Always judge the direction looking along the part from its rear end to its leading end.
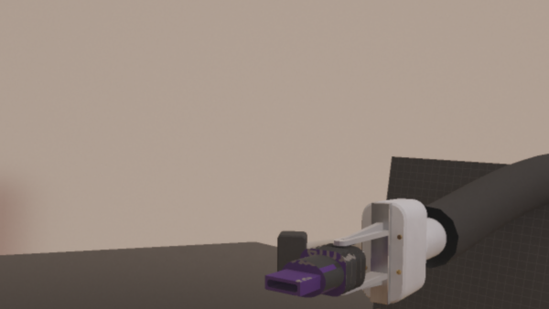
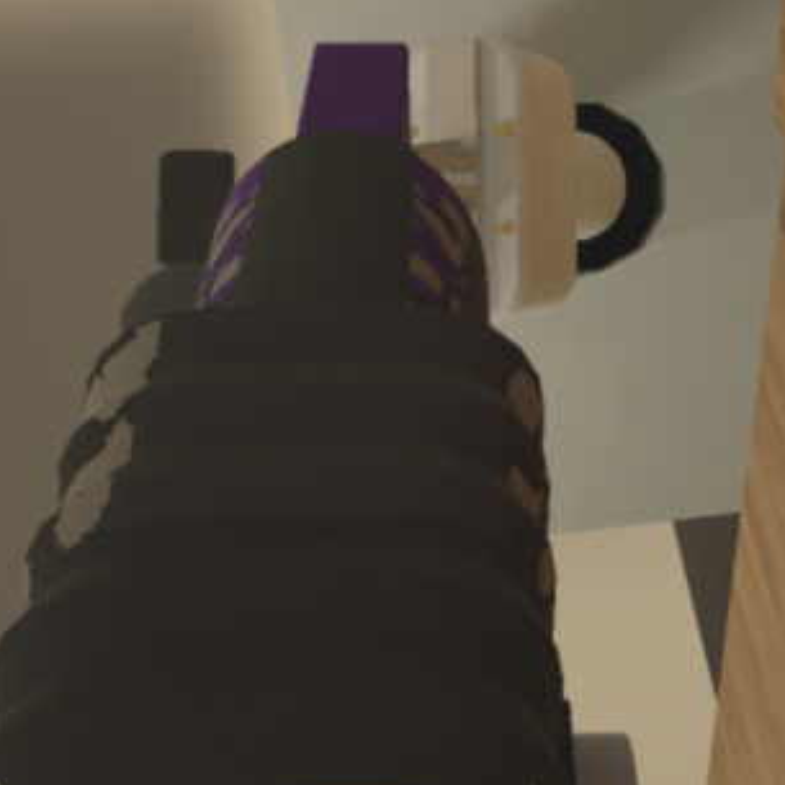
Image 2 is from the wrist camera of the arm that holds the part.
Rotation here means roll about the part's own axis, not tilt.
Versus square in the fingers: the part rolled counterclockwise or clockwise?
counterclockwise
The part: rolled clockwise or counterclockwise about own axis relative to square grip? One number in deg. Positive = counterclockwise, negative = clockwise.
1.5
